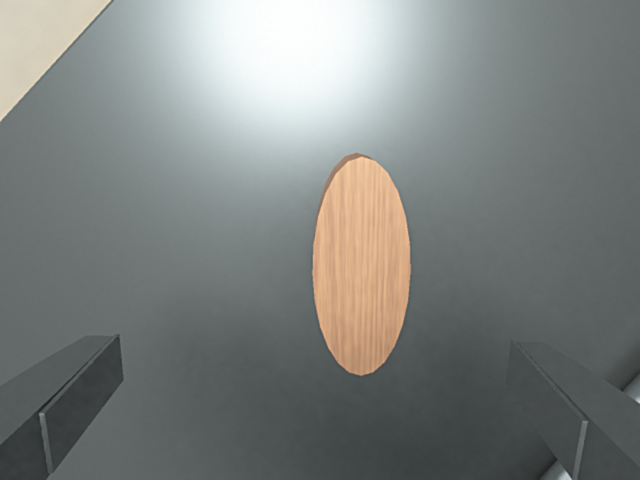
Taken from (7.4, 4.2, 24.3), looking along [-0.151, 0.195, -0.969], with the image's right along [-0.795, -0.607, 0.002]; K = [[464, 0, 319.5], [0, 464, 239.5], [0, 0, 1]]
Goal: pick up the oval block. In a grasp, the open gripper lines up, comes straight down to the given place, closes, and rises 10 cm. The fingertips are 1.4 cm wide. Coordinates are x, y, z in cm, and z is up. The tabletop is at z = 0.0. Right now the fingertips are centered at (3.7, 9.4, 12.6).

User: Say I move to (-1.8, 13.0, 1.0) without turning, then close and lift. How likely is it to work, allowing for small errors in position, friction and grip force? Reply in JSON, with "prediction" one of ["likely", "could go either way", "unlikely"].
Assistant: {"prediction": "unlikely"}

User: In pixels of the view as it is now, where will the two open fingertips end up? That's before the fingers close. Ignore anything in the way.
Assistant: (258, 355) and (452, 358)

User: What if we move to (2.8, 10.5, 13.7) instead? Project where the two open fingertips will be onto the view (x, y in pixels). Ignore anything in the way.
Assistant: (111, 424) and (517, 430)

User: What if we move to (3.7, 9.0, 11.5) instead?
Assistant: (144, 328) and (501, 333)

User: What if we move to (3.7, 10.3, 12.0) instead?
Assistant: (114, 368) and (479, 373)
